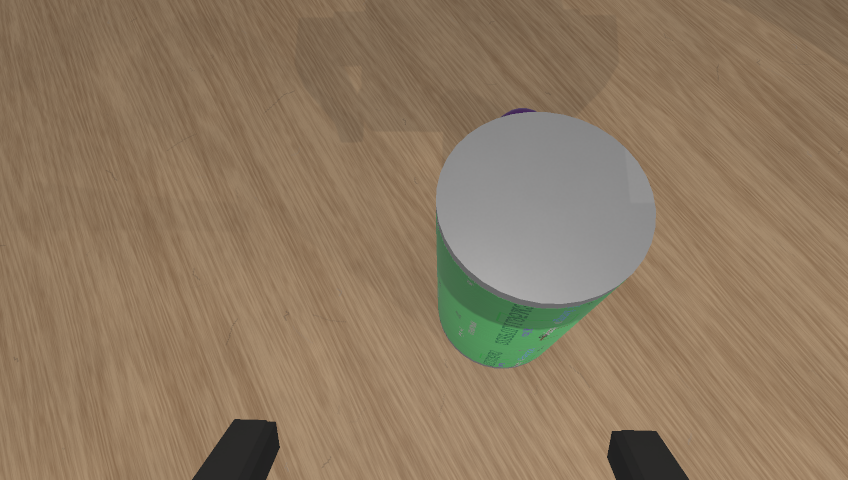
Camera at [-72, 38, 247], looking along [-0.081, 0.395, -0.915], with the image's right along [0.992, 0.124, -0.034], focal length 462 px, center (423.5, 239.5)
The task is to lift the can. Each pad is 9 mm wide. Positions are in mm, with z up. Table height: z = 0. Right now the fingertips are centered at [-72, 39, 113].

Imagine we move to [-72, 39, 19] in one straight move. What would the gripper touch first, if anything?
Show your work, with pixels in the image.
Path of the gripper's tip: [441, 438] to [441, 440]
Height above the table: 113 mm to 19 mm
Nothing is in the way.
Answer: Nothing
